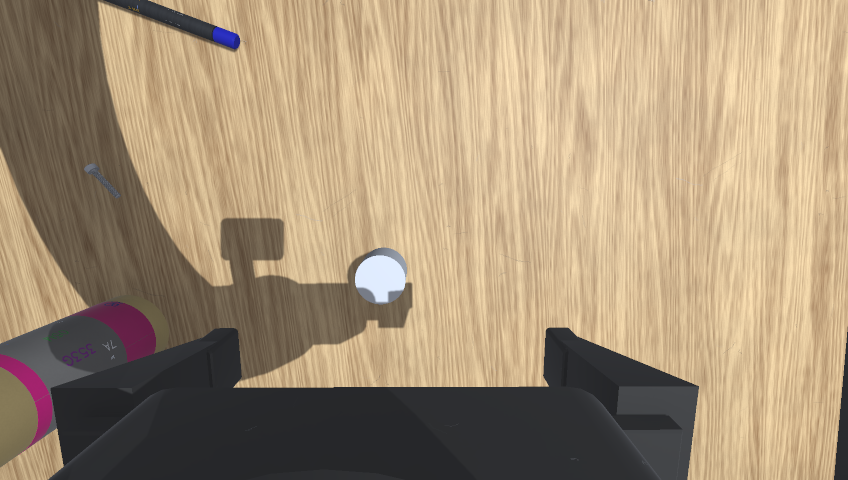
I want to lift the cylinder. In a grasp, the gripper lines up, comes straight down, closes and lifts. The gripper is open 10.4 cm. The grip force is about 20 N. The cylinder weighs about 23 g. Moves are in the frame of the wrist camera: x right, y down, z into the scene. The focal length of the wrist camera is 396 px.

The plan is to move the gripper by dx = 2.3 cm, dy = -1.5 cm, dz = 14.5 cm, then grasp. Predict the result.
A finger hits the cylinder on the way in.
